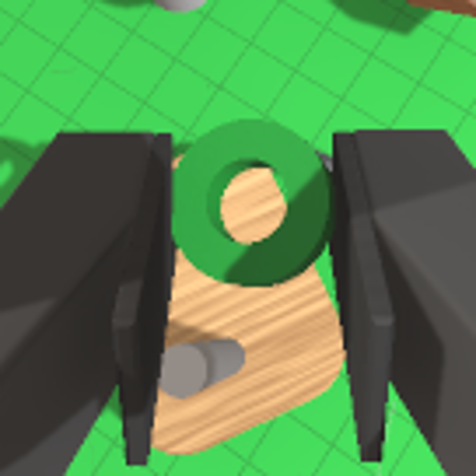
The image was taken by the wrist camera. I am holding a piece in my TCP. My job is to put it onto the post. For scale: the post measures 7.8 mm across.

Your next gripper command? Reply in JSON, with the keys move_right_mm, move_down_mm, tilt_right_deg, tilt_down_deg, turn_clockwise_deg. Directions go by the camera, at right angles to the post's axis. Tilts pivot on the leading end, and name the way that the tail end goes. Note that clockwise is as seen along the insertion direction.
{"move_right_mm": -15.4, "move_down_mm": 18.4, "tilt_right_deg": 10, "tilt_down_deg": 0, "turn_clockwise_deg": 0}
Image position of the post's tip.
(181, 371)
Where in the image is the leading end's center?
(259, 207)
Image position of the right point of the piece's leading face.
(337, 204)
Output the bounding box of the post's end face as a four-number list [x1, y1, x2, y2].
[155, 344, 207, 398]
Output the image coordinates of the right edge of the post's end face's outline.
(207, 371)
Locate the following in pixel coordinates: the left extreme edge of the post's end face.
(155, 371)
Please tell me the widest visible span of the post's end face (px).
55 px
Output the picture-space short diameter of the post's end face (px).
51 px
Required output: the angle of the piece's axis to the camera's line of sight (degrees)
16°
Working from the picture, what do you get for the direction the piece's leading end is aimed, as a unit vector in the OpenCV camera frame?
[0.24, 0.24, 0.94]
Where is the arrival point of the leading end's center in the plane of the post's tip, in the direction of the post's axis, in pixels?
(283, 245)
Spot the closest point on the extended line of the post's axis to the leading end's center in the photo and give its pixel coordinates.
(103, 394)
